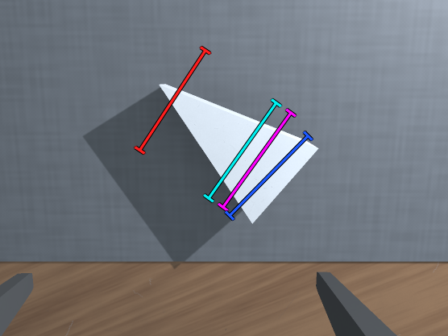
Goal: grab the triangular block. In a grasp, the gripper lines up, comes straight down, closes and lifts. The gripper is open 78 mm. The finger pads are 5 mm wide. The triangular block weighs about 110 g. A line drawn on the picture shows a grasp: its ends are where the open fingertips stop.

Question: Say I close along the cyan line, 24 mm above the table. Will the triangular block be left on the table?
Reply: No.
